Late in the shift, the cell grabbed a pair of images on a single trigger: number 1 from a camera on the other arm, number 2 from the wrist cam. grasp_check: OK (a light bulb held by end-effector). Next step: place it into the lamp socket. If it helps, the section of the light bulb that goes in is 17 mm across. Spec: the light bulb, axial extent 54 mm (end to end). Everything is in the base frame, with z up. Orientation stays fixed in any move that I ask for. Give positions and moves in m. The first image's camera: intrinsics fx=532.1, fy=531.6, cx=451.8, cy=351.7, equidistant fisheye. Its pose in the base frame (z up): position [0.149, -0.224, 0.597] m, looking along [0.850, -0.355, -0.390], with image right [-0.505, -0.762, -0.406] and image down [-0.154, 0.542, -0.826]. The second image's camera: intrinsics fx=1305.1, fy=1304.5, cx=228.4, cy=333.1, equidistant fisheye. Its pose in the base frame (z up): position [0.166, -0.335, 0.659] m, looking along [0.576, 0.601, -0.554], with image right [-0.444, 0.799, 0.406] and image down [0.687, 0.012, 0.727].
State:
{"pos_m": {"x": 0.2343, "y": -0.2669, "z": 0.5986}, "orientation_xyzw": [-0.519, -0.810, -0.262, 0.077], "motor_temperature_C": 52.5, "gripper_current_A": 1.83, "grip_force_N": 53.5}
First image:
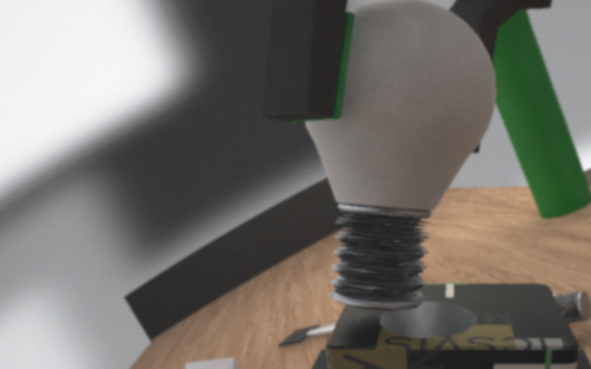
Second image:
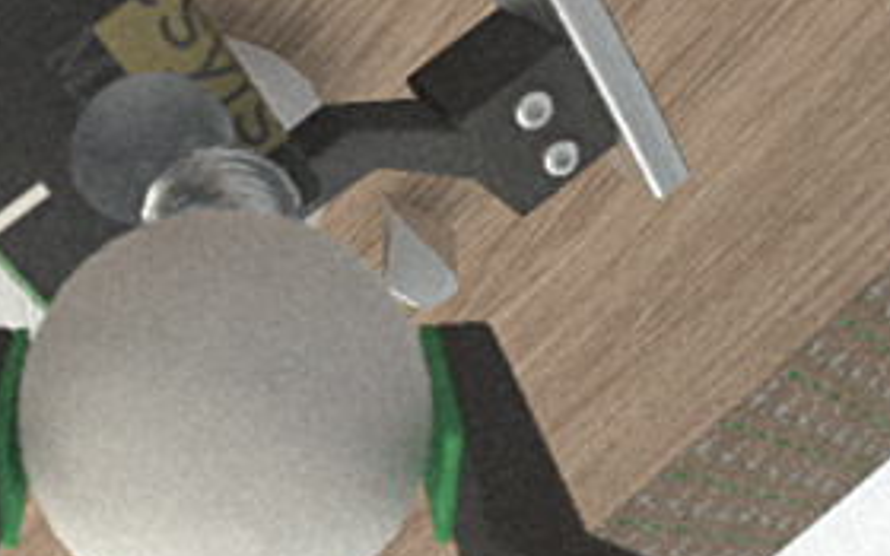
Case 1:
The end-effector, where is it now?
{"x": 0.2343, "y": -0.2669, "z": 0.5986}
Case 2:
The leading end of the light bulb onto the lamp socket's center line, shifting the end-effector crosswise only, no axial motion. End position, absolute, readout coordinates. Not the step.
{"x": 0.2315, "y": -0.2749, "z": 0.5950}
